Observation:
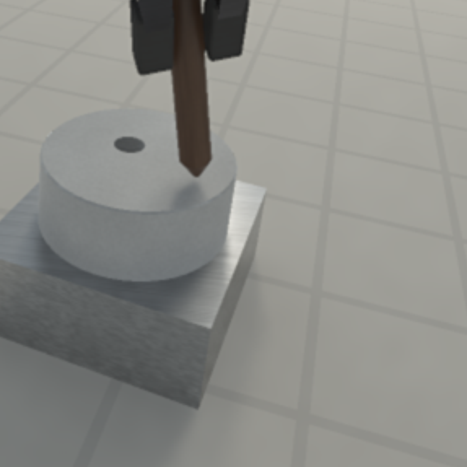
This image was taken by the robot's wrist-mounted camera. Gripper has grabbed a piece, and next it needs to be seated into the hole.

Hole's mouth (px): (129, 144)
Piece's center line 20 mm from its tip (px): (190, 99)
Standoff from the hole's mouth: 1.4 mm
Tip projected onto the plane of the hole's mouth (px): (196, 179)
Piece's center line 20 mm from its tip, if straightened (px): (206, 97)
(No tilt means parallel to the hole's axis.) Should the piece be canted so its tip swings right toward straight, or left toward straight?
Left
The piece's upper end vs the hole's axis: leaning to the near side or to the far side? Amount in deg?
4° to the near side
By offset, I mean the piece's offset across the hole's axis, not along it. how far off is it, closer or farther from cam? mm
closer, 12.7 mm
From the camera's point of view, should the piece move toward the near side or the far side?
Toward the far side.
